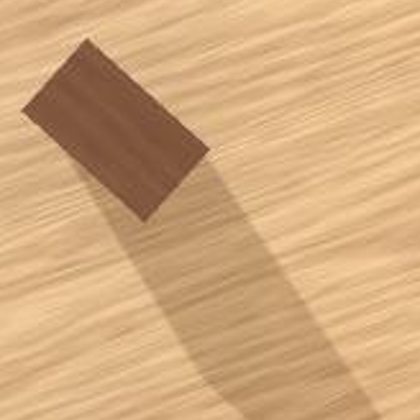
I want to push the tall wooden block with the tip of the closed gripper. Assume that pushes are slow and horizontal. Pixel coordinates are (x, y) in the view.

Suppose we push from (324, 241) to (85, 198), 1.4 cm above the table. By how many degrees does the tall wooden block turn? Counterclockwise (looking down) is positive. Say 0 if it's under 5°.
-37

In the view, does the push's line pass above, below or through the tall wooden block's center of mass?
Below it

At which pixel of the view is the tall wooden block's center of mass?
(117, 129)

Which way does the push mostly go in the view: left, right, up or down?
left
